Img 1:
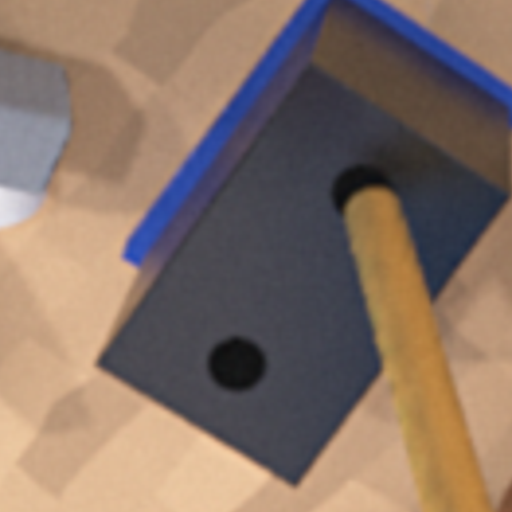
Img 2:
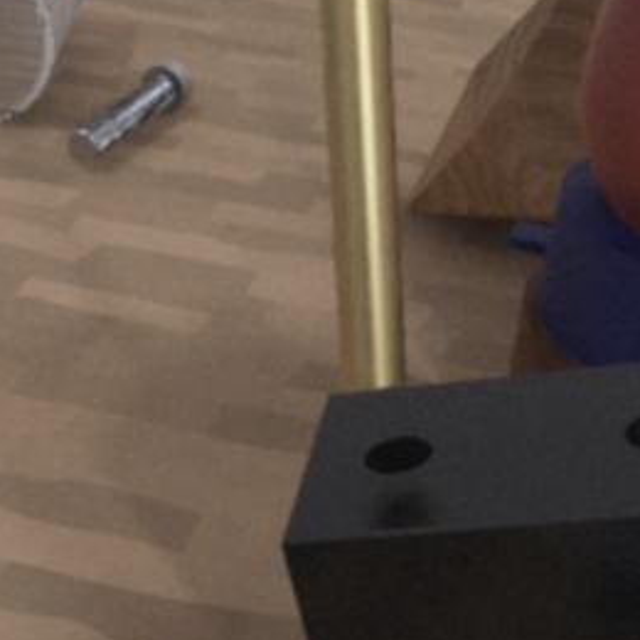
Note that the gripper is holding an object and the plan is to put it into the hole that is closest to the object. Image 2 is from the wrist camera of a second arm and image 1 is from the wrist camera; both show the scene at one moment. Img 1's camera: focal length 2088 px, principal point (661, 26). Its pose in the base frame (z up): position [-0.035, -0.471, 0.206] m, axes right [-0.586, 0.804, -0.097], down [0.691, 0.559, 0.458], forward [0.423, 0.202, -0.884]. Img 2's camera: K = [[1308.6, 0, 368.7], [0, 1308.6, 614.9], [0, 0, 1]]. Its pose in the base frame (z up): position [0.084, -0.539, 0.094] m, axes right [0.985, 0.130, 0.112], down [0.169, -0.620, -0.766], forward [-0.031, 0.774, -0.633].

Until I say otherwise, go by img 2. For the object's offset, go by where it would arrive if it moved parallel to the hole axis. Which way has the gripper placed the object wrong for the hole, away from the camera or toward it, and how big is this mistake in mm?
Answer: Away from the camera, 1.3 mm.

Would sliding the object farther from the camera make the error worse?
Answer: Yes
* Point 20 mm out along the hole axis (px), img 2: (353, 229)
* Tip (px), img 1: (373, 212)
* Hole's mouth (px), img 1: (361, 193)
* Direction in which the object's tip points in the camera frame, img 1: [-0.27, -0.46, 0.85]
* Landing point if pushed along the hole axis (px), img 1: (376, 191)
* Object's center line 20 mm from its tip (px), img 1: (407, 334)
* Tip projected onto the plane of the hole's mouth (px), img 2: (387, 449)
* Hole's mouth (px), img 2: (398, 455)

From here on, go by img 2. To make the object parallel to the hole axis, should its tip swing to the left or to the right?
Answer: Right

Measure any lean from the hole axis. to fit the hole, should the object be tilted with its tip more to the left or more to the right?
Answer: right
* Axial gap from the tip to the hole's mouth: 6.5 mm

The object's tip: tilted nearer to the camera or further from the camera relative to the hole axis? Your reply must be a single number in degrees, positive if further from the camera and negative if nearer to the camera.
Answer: -16

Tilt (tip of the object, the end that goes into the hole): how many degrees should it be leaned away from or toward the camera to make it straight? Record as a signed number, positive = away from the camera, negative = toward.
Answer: 16°
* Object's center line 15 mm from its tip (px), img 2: (364, 191)
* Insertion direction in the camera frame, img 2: [0.18, 0.78, 0.60]
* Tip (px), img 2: (374, 381)
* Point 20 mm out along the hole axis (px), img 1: (347, 263)

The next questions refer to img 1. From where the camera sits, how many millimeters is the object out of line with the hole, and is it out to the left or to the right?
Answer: 1.5 mm, to the right

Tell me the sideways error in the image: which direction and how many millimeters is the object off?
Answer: Right, 1.5 mm

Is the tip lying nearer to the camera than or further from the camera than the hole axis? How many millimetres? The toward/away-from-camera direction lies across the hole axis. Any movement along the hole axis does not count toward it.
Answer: Nearer, 0.5 mm

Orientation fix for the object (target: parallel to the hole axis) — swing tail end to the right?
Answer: No

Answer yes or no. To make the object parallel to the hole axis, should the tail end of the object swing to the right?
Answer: No
